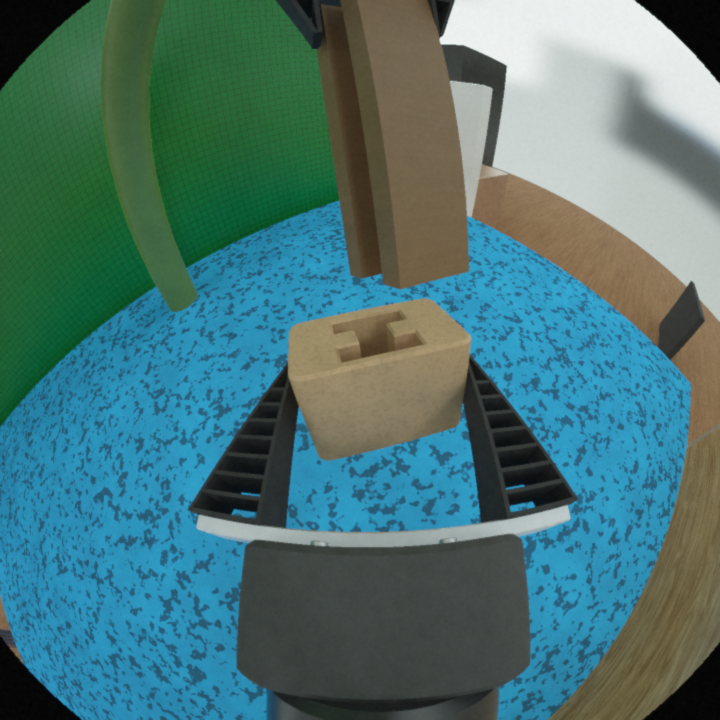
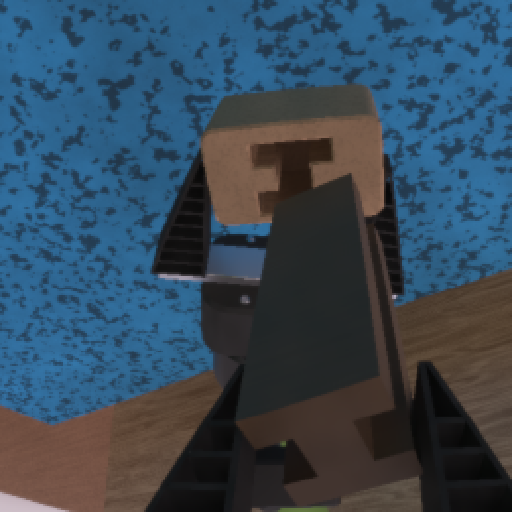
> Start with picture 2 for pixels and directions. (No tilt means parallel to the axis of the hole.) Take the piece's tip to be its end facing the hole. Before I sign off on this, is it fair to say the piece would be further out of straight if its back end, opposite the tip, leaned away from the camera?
No

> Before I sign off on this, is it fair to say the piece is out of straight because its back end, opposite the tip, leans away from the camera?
No

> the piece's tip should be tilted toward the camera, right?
yes

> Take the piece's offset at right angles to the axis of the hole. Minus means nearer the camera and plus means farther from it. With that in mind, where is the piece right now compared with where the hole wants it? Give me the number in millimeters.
+6.5 mm

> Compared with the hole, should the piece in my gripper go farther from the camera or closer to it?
It should go closer to the camera.

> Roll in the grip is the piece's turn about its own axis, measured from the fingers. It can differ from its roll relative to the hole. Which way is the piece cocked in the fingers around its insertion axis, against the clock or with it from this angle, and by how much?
Against the clock, 22°

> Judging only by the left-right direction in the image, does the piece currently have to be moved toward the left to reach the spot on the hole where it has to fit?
Yes

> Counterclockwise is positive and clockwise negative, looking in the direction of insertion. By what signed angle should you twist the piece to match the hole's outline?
-19°

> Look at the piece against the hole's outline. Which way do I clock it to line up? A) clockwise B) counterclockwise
A

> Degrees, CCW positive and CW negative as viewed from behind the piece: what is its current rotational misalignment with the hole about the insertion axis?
19°
